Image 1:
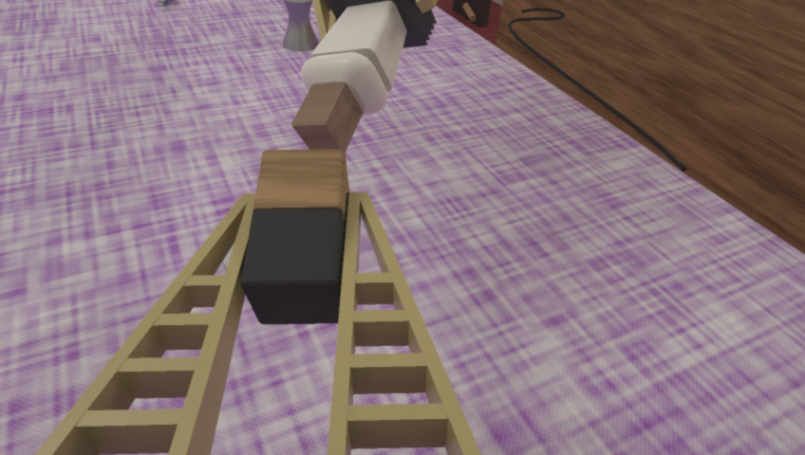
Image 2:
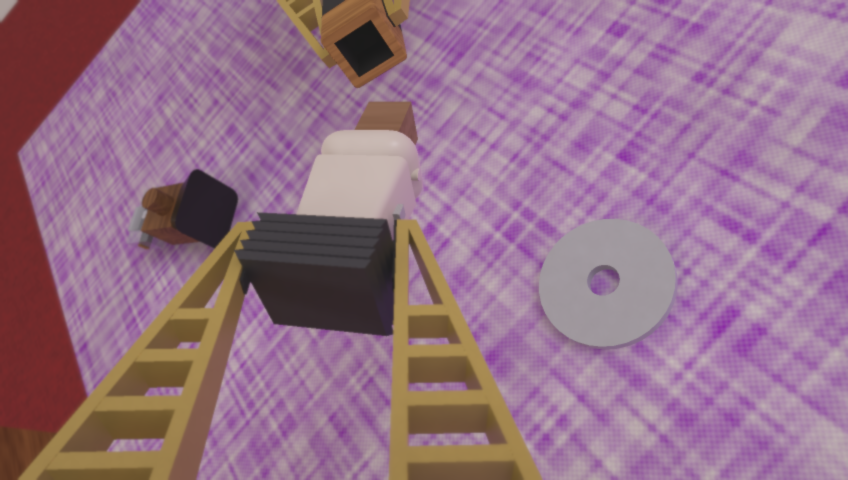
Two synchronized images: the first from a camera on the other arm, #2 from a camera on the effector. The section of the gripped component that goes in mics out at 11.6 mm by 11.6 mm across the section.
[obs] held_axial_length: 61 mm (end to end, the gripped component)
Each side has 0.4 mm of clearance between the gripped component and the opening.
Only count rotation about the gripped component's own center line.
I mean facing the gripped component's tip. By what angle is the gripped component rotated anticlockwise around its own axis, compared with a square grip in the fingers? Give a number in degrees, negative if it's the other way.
-8
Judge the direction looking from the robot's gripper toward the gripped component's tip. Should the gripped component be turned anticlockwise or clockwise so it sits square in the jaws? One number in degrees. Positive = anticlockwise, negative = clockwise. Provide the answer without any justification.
-8
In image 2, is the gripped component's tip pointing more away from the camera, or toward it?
away
